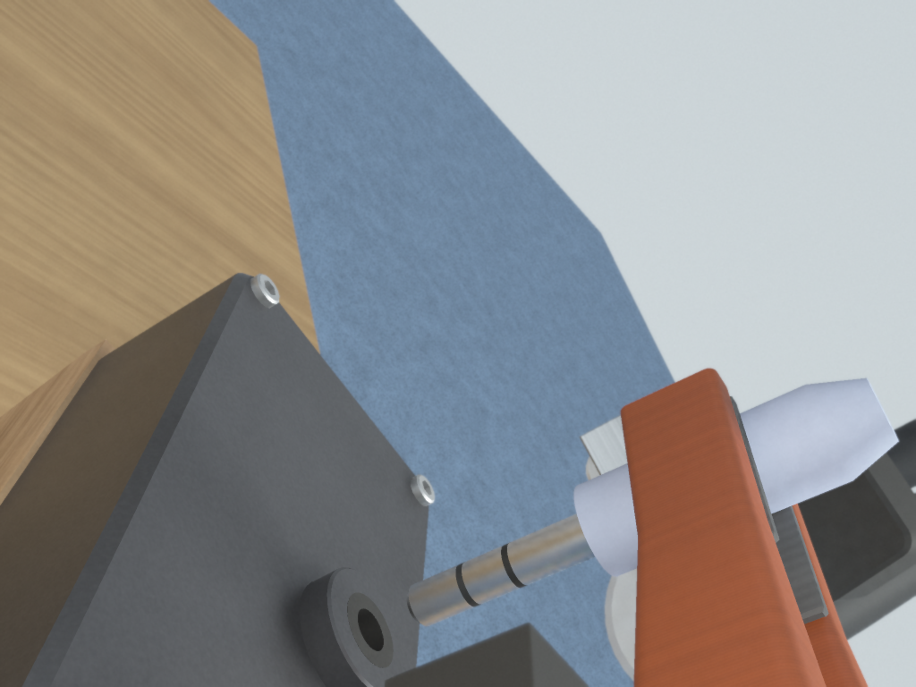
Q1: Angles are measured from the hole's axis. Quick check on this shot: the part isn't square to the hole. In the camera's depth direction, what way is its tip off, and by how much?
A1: Away from the camera, 3°
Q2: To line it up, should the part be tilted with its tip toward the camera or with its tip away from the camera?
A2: Tilt it 3° with its tip toward the camera.
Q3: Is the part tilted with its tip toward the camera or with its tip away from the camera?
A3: It's tilted 3° with its tip away from the camera.
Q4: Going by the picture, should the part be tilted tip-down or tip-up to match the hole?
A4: tip-down
